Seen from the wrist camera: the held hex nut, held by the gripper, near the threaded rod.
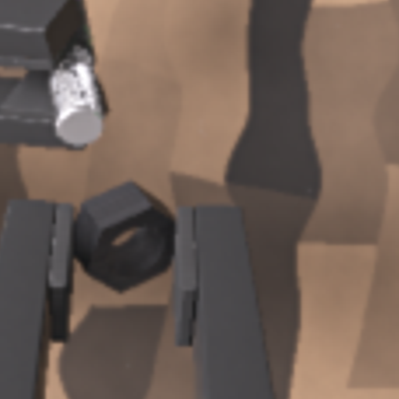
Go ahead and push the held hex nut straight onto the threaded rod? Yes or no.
No. Tilt the held hex nut's back end 18° left, pivoting on its leading end. Shift the held hex nut 0.0026 m left and 0.0043 m away from the camera. Then guide it straight on.

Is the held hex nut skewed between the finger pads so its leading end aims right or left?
left
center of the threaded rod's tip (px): [80, 127]
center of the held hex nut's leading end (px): [114, 222]
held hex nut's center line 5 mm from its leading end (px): [130, 243]
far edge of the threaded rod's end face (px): [83, 145]
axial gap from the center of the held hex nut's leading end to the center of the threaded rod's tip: 0.0291 m
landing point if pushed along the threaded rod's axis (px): [93, 103]
